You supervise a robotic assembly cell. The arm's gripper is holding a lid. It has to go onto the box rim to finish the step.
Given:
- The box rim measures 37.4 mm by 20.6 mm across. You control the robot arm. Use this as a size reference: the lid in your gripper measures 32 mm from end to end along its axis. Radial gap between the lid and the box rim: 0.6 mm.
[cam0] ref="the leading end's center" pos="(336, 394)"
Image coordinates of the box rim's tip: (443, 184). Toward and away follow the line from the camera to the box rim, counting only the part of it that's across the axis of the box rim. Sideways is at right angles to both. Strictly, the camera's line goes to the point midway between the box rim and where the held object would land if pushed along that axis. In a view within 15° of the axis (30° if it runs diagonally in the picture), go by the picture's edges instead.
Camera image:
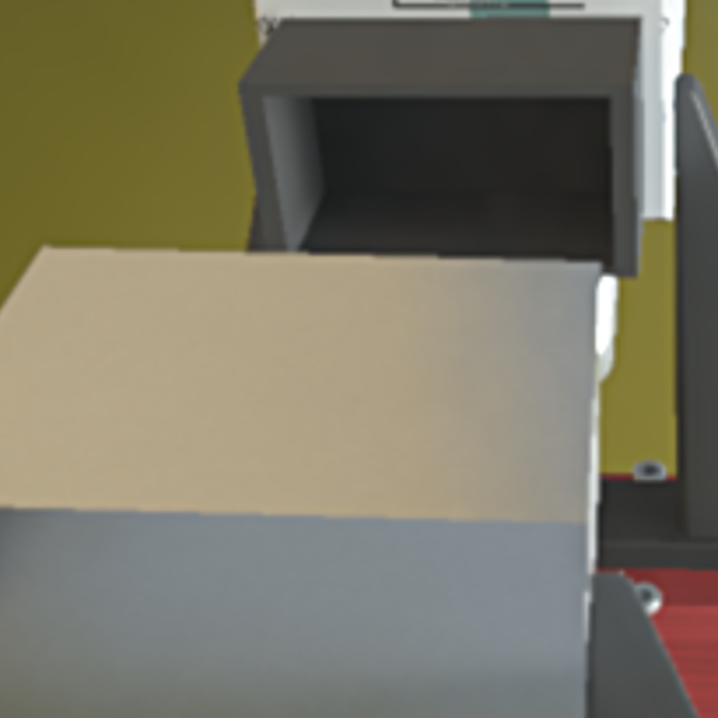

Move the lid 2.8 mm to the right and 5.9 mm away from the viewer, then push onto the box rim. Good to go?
Not yet. That move goes the wrong way. Tilt the lid's back end 2° to the left, pivoting on its leading end. Roll it 3° anticlockwise, as seen from its back end. Move the lid 2.8 mm to the right and 5.9 mm toward the viewer. Then slide it straight on.

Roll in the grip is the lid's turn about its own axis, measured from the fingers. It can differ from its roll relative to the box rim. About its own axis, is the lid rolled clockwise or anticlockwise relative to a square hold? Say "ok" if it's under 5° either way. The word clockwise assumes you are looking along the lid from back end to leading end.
ok
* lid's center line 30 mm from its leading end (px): (261, 648)
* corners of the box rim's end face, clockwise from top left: (237, 83), (634, 83), (637, 278), (269, 275)
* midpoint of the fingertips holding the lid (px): (285, 583)
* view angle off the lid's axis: 36°
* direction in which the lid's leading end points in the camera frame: [0.02, -0.57, 0.82]
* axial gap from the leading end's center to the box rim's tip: 30.2 mm
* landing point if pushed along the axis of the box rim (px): (399, 224)
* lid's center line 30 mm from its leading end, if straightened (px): (243, 645)
